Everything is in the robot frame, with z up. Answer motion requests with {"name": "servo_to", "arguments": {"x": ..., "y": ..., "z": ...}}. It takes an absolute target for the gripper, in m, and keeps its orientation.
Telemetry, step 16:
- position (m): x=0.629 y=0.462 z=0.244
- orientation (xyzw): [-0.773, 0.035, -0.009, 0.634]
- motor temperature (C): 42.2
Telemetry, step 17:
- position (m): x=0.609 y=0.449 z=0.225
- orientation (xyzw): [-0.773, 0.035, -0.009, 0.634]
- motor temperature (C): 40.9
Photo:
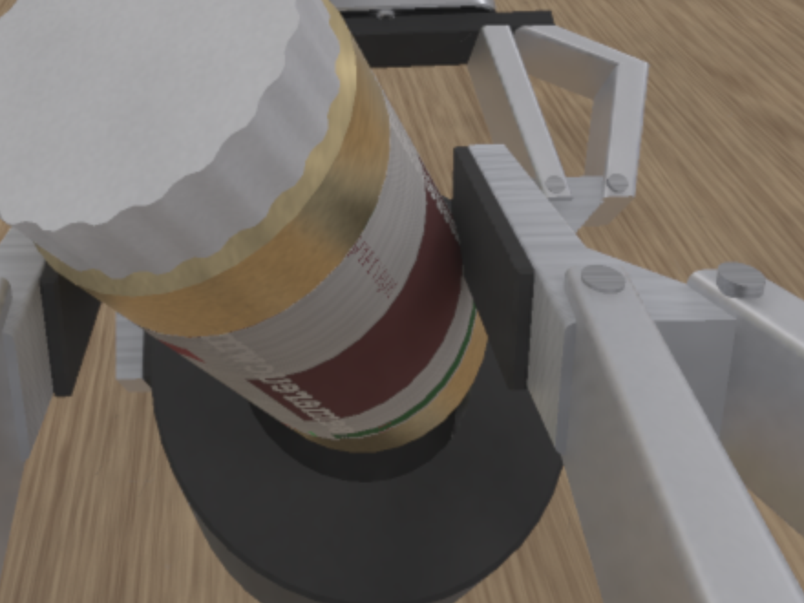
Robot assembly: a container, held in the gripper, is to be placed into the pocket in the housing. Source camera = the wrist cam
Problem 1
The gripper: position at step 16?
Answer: x=0.629 y=0.462 z=0.244
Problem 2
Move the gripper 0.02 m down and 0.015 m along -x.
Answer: {"name": "servo_to", "arguments": {"x": 0.594, "y": 0.449, "z": 0.205}}
